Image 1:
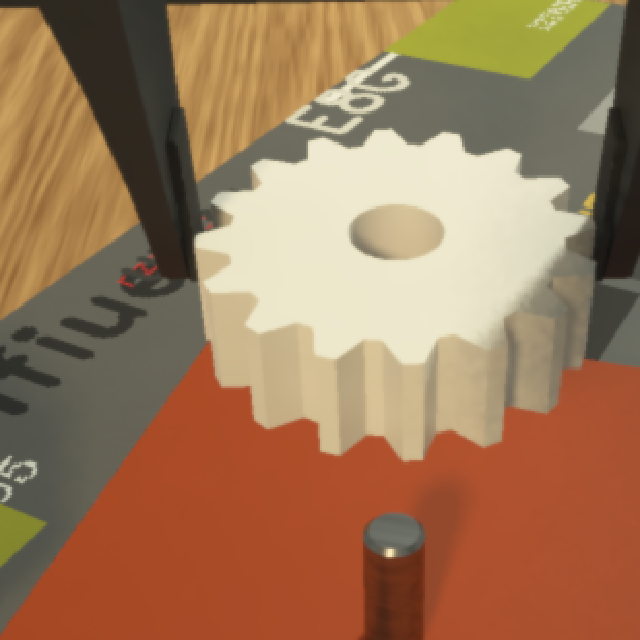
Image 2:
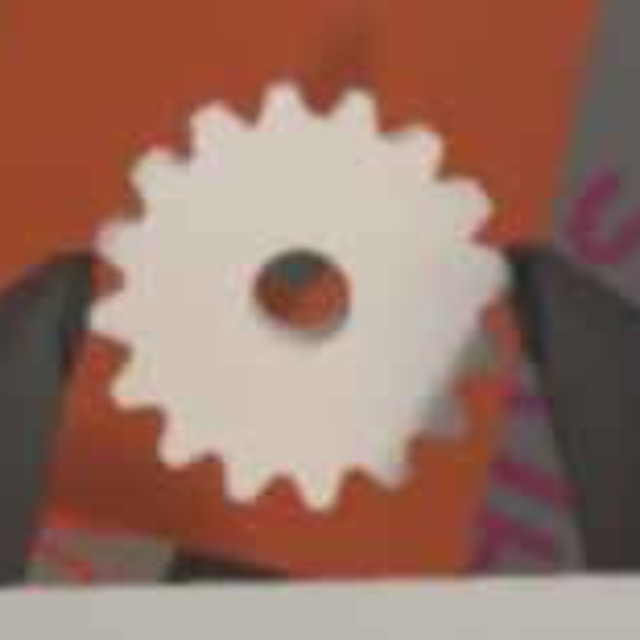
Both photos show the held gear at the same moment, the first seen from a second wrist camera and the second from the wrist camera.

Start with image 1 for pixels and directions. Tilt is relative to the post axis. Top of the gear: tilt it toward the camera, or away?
Away
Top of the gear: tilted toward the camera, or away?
Toward
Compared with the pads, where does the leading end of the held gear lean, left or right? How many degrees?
right, 0.3°
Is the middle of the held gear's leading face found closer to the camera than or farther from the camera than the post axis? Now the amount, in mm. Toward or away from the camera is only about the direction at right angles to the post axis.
closer, 0.5 mm
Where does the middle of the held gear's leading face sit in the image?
[396, 323]
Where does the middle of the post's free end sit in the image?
[394, 530]
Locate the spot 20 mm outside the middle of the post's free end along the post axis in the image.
[394, 408]
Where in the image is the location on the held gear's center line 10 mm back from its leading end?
[396, 253]
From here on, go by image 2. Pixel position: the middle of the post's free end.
[298, 260]
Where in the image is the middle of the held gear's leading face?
[300, 279]
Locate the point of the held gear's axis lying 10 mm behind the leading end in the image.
[300, 294]
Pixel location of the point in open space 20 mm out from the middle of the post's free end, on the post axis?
[298, 268]
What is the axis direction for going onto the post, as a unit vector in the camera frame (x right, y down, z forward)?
[0.00, 0.07, 1.00]
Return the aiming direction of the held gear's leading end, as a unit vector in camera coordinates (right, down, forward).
[0.00, -0.03, 1.00]
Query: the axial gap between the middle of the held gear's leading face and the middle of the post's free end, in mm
32.9 mm
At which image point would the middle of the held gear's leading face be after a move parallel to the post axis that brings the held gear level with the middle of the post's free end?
[300, 264]
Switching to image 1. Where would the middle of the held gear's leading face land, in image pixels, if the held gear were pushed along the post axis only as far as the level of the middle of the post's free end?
[396, 533]
